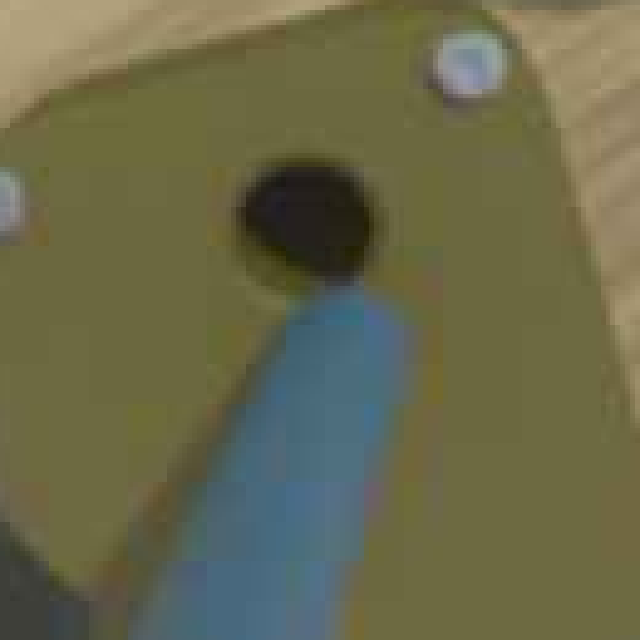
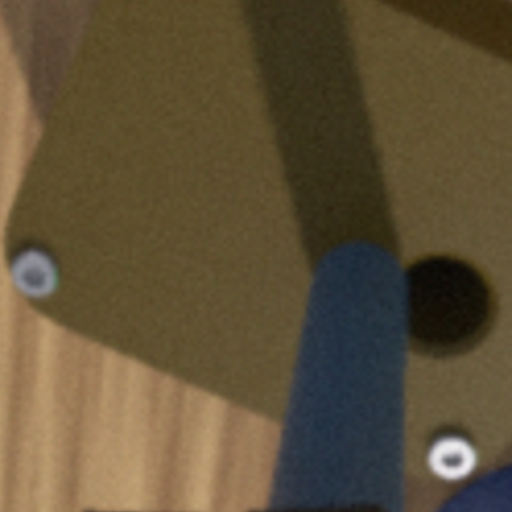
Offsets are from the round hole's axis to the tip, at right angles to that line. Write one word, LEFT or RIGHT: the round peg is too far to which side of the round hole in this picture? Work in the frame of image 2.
LEFT

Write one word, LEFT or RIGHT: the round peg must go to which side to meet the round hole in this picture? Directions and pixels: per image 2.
RIGHT

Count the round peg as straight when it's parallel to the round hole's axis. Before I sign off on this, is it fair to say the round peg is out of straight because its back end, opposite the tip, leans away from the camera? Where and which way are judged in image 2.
No

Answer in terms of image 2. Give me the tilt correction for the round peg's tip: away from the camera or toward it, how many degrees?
Toward the camera, 7°

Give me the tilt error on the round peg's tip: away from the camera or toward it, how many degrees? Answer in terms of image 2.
Away from the camera, 7°

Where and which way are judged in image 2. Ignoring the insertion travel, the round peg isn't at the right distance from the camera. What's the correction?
Move it farther from the camera.
